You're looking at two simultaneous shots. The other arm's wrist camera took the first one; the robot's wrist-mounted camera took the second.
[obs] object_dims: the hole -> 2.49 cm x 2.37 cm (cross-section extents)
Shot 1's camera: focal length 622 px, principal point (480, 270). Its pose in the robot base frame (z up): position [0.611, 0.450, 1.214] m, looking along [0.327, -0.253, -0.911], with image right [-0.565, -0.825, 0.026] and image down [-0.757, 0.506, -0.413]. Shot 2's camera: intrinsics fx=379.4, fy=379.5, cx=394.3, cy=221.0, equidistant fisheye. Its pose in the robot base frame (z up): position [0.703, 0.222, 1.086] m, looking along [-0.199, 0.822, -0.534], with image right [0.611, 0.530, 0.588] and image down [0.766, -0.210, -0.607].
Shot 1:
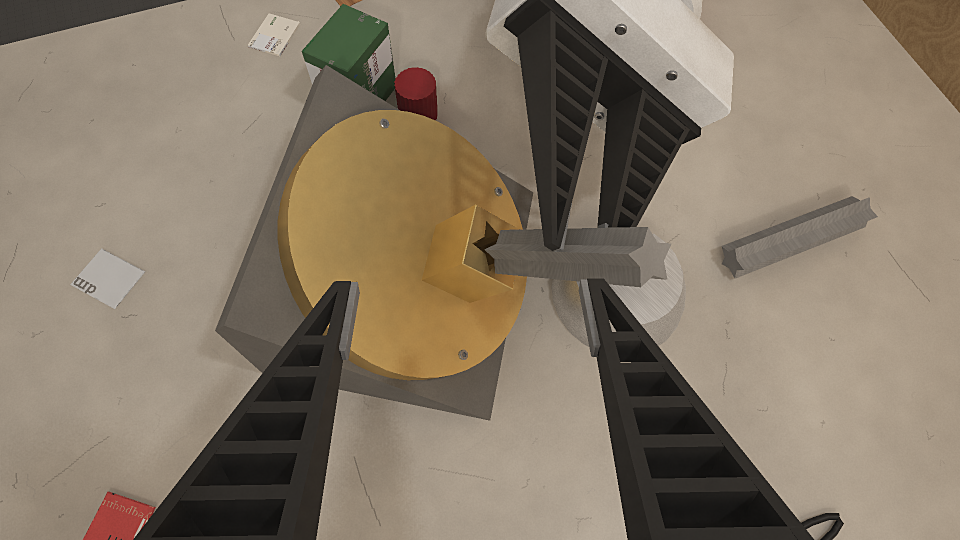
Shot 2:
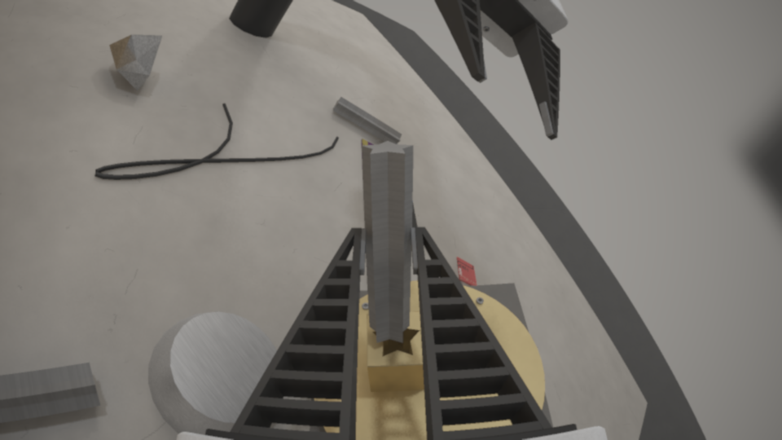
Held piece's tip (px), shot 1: (503, 252)
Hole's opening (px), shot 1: (494, 246)
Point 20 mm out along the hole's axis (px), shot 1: (522, 235)
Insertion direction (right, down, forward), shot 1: [-0.59, 0.22, 0.77]
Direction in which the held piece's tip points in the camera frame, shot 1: [-0.50, -0.04, 0.86]
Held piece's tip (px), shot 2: (389, 330)
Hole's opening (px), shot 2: (396, 337)
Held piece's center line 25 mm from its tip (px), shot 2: (389, 291)
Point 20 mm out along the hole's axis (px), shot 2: (397, 317)
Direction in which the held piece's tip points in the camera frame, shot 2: [0.00, 0.90, 0.44]
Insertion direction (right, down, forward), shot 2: [0.00, 0.73, 0.69]
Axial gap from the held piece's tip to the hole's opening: 3 mm
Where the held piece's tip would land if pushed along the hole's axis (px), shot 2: (389, 334)
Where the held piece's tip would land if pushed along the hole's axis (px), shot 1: (499, 254)
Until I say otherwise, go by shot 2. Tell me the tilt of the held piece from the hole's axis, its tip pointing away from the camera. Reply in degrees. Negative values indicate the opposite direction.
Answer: -17
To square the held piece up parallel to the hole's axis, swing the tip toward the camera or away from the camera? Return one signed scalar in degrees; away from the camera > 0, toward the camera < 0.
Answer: 17
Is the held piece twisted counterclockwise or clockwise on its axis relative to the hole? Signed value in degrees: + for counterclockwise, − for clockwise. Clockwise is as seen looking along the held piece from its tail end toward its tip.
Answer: -2
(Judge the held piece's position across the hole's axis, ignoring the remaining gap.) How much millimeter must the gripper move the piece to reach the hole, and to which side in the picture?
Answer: 4 mm to the right
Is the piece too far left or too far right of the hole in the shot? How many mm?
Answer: Left, 4 mm
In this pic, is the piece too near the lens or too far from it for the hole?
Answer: Too far
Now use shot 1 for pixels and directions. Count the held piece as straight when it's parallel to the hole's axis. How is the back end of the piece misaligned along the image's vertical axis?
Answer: Tilted down
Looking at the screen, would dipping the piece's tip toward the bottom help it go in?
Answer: Yes
